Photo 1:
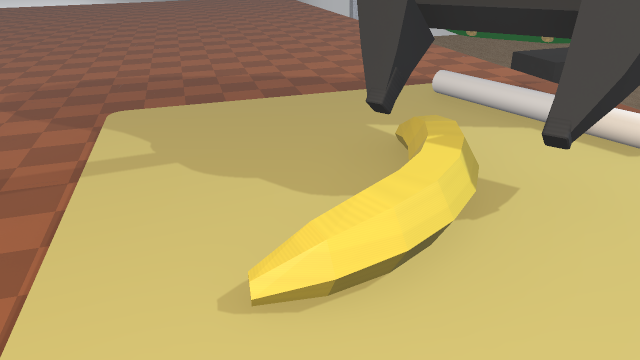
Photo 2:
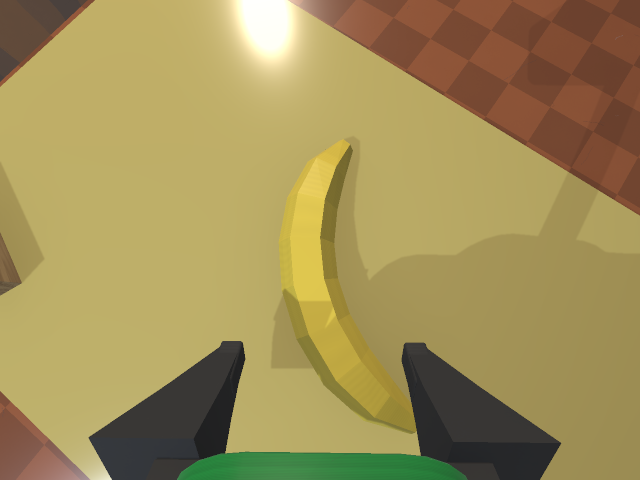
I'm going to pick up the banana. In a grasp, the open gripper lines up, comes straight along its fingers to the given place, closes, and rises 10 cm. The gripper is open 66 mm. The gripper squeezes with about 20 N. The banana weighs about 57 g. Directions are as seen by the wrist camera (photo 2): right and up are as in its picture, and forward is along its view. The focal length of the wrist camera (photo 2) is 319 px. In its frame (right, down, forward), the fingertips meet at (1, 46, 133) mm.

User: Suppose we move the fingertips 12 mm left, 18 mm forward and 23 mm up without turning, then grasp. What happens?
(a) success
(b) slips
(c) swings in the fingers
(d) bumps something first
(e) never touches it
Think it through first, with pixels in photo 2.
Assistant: Open fingertips: (227, 288) and (366, 289)
Their height above the table: 14 mm
Way in: clear.
The fingers overlap it by 17 mm from their tips.
Width at the pads: 28 mm
Once gripped, the pads press on it about 20° from head-on.
Weight: about 57 g
Center of mass: (326, 281)
The pads can hold that.
Answer: a
